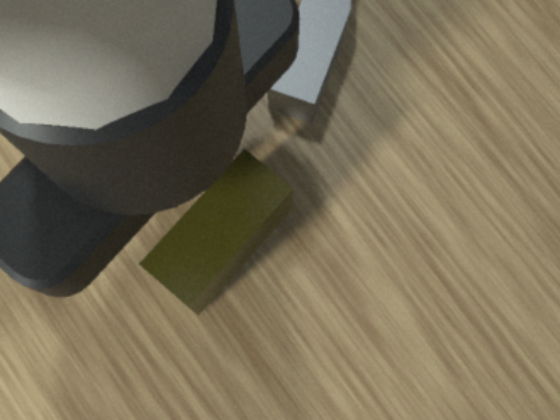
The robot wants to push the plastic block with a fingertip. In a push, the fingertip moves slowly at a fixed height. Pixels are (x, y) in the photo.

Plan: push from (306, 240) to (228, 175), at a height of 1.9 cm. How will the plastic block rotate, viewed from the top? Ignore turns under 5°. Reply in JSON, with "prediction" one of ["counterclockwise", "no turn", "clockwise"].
{"prediction": "counterclockwise"}
